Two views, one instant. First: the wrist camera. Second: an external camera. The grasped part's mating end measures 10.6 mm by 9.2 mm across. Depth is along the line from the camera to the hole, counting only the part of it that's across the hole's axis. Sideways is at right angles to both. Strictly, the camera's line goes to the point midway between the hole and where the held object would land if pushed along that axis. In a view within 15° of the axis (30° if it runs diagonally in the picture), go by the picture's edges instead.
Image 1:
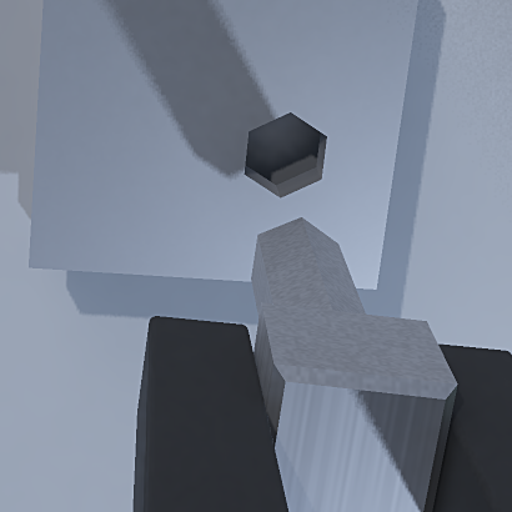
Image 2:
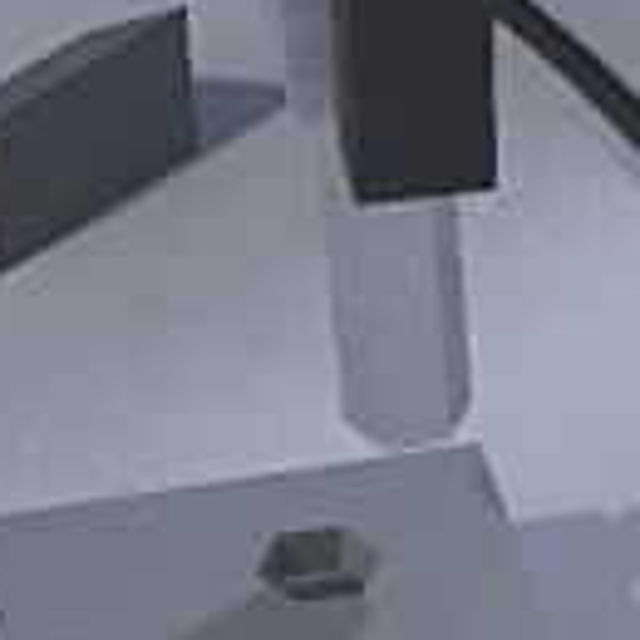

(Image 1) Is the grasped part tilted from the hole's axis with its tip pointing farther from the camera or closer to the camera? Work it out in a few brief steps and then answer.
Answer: If it were straight, the grasped part would be seen about 23° from end-on
It's seen about 20° from end-on
Its back end leans 23 - 20 = 3° closer to the camera, so its tip points farther from the camera
=> farther
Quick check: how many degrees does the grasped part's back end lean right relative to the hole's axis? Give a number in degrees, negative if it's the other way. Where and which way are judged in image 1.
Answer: -1
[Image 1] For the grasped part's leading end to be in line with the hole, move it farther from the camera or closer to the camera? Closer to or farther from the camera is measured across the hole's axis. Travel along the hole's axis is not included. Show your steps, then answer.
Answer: Image 1: tip at [294, 259], hole at [285, 155]
Image 2: tip at [408, 418], hole at [319, 563]
Let g be the gap along the axis, d the offset away from image 1's camera, and s the offset to the right in image 1
s ≈ -3.1 mm
In image 1 it looks 11.4 mm out along the axis: 0.33 g + 0.94 d + 0.03 s = 11.4
In image 2 it looks 11.4 mm out along the axis: 0.79 g + 0.34 d + 0.51 s = 11.4
Solving: g = 13.2 mm, d = 7.6 mm
=> closer
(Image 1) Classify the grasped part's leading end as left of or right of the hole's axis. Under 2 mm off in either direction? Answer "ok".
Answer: left
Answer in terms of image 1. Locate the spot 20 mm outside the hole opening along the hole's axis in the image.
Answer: [307, 213]
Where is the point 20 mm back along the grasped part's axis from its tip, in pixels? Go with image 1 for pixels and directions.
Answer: [313, 325]
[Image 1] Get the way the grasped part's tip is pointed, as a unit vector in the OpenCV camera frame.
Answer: [0.02, -0.30, 0.95]
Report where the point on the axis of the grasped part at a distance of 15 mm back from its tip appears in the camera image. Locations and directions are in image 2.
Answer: [395, 268]
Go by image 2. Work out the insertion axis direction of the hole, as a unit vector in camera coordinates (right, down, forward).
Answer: [0.00, 0.74, 0.67]
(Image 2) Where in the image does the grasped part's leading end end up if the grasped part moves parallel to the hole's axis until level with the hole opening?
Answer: [414, 546]
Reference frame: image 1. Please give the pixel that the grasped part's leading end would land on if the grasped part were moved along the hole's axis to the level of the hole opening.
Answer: [280, 218]
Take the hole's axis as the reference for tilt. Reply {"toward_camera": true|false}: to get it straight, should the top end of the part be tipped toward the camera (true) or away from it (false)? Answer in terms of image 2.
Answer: {"toward_camera": false}
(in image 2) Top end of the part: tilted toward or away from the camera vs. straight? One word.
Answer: toward
